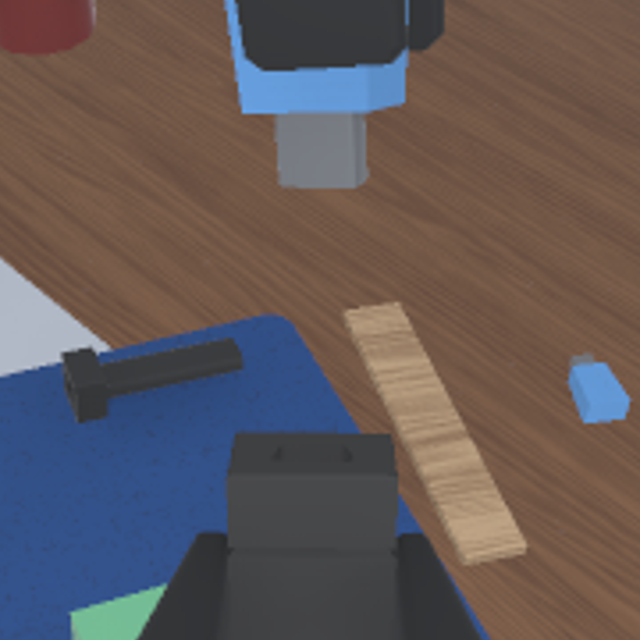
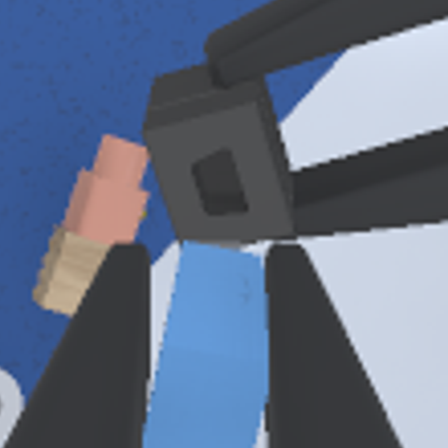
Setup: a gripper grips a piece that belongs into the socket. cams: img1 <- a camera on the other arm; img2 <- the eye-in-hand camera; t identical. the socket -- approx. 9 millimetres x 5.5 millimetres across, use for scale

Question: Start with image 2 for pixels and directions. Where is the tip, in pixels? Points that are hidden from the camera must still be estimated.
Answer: [212, 272]
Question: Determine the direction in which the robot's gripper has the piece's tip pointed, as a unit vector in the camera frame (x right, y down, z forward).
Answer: [0.04, -0.47, 0.88]
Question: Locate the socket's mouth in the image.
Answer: [218, 185]
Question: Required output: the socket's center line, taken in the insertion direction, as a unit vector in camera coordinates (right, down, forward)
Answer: [0.04, -0.41, 0.91]
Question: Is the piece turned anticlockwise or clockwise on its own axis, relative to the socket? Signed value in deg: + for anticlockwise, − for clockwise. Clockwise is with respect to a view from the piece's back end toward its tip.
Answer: -27
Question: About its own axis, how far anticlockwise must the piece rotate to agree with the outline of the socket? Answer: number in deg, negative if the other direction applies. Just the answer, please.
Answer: 27
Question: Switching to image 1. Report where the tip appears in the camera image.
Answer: [327, 184]
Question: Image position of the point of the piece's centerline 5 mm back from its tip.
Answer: [324, 131]
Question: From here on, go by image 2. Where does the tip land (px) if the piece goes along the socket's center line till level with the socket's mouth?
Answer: [219, 175]
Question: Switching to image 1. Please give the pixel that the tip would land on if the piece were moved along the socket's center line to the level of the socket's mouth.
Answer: [324, 454]
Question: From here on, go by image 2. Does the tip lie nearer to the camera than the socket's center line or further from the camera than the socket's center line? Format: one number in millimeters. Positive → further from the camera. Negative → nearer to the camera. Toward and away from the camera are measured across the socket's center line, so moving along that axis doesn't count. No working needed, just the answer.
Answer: -1
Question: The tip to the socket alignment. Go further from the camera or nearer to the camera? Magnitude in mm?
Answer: Further, 1 mm
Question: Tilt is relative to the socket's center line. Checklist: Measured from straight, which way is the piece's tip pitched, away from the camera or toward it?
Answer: The tip is pitched 4° toward the camera.
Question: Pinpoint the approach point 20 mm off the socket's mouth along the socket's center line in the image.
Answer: [213, 250]
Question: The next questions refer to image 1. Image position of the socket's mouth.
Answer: [313, 452]
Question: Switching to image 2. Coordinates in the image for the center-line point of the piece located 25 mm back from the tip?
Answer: [202, 402]
